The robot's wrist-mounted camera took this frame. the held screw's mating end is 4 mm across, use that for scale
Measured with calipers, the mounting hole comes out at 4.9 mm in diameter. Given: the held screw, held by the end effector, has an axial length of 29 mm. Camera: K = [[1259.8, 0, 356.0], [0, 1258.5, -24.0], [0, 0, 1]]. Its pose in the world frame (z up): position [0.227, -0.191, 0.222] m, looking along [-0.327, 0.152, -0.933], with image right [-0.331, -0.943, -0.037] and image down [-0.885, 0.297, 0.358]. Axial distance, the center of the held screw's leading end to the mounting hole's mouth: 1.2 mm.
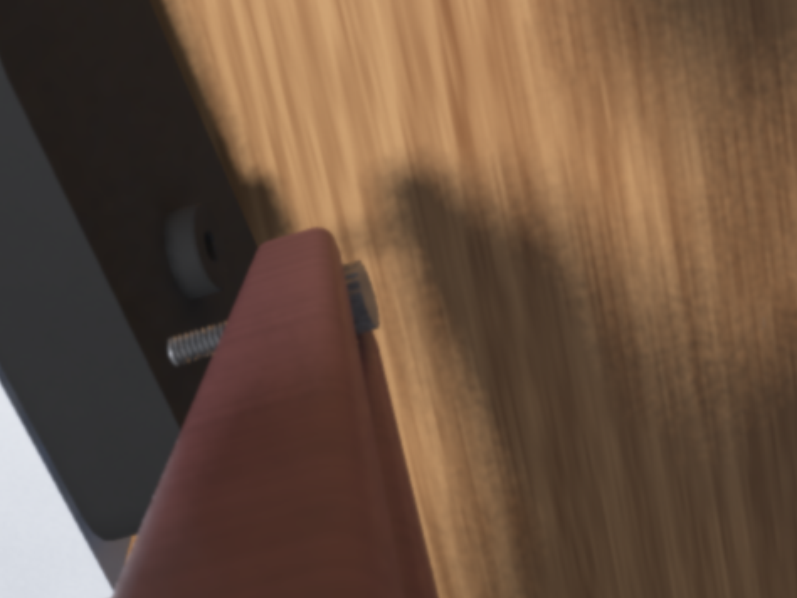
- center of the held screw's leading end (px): [173, 351]
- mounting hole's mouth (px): [211, 246]
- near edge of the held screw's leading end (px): [169, 353]
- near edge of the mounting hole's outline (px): [206, 247]
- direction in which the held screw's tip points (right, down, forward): [-0.94, 0.31, 0.11]
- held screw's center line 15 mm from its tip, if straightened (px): [273, 324]
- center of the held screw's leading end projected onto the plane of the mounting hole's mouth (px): [165, 354]

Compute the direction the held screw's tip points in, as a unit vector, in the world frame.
[0.00, 1.00, 0.04]

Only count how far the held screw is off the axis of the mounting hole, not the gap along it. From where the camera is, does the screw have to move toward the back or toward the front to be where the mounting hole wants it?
back

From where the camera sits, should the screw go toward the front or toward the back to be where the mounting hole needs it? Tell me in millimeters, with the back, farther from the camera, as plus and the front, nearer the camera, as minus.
+31 mm

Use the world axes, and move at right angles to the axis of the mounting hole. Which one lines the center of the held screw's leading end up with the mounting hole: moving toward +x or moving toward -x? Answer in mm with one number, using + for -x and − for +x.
4

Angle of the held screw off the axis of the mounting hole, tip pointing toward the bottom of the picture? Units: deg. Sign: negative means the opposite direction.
1

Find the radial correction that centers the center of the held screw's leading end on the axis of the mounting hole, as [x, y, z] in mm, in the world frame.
[-4.3, 0.0, -33.4]

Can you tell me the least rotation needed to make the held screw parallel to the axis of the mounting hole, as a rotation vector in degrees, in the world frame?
[-2, 0, 0]

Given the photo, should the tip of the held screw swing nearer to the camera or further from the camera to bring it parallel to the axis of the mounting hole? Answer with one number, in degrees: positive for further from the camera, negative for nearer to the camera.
2
